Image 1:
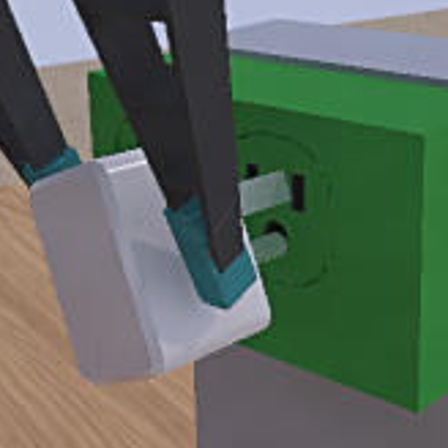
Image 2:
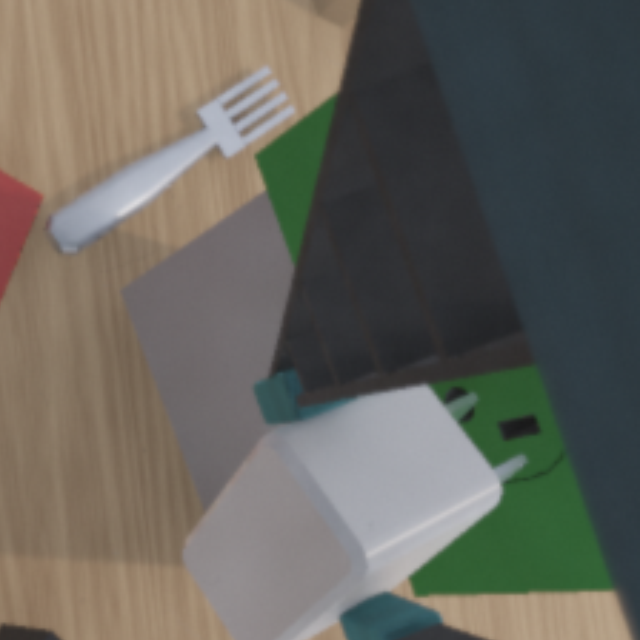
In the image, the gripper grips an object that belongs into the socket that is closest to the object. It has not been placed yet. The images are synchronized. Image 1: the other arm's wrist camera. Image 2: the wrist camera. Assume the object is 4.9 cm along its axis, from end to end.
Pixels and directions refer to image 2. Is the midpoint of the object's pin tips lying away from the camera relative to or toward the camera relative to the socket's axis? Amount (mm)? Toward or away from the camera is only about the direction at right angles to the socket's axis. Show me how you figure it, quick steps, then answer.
Image 2: tip at (472,452), socket at (484,398)
Image 1: tip at (270,215), socket at (274,209)
Let g be the gap along the axis, d the offset away from image 2's camera, and s the offset downward in image 2
s ≈ 7.5 mm
In image 2 it looks 5.3 mm out along the axis: 0.69 g + 0.72 d - 0.02 s = 5.3
In image 1 it looks 0.8 mm across the axis (down is positive): 0.94 d + 0.34 s = 0.8
Solving: g = 9.8 mm, d = -1.9 mm
So: Toward, 1.9 mm
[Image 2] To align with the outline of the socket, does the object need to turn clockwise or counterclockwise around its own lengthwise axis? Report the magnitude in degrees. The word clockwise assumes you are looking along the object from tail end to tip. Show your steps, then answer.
Across its tip, its midline runs from (446,419) to (498,486)
Matched to the socket, that would run from (458,413) to (486,491)
So it's rolled about 24° counterclockwise
So: Clockwise, 24°
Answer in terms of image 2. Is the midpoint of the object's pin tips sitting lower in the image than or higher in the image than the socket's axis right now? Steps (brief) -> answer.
Tip at (472,452), socket at (484,398)
Gap along the axis ≈ 9.8 mm
Pushed straight in, it lands at (510,433)
Its miss has a component of 43.5 px down in the image
Scale that way ≈ 5.77 px/mm
Offset = 43.5 / 5.77 = 7.5 mm
So: Lower
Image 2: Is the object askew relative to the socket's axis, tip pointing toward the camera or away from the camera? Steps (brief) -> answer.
Tip at (472,452)
30 mm back along its center line: (347,515)
If it were straight, that would be at (341,516)
The difference has a component of 6.1 px toward the camera
At about 3.97 px/mm, that's 6.1 / 3.97 = 1.5 mm
Its tail end leans asin(1.5 / 30) = 3° that way, so its tip points away from the camera
So: Away
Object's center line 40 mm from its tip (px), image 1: (125,265)
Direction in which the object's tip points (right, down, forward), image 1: [0.68, -0.18, 0.71]
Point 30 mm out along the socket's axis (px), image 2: (359,455)
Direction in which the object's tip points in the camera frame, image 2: [0.79, -0.36, 0.50]
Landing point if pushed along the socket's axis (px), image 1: (300,203)
